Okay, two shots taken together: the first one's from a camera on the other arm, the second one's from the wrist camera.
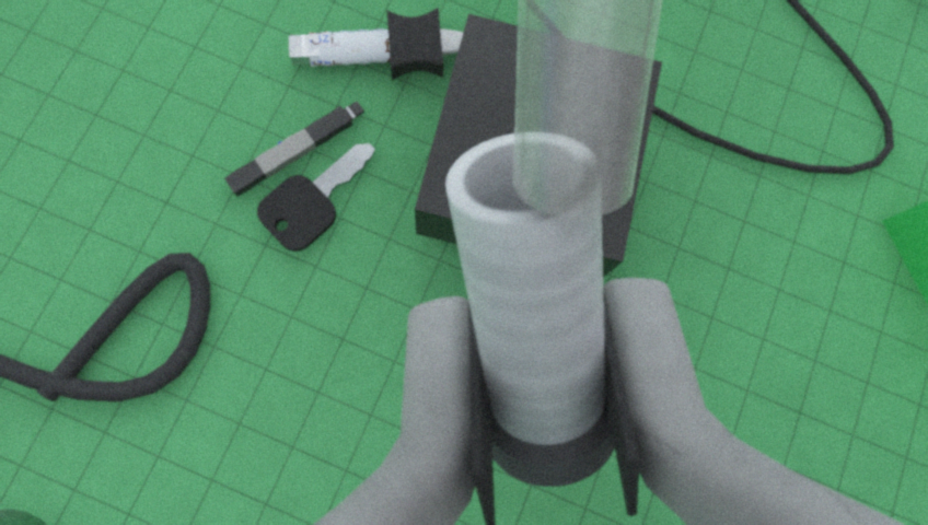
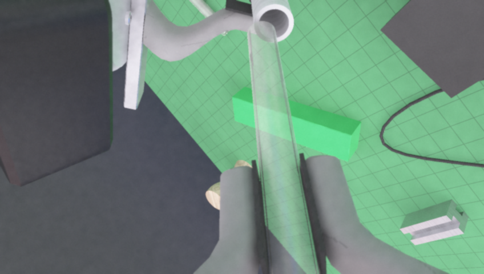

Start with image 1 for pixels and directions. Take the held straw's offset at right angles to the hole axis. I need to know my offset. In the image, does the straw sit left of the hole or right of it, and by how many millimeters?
Right of it, 4.1 mm
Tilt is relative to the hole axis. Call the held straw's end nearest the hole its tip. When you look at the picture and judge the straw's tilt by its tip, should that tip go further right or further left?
The tip should go further right.
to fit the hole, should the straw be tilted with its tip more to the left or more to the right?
right
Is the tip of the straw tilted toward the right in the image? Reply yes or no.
no
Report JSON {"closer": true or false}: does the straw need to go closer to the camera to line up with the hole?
{"closer": false}
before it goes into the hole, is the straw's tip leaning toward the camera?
yes
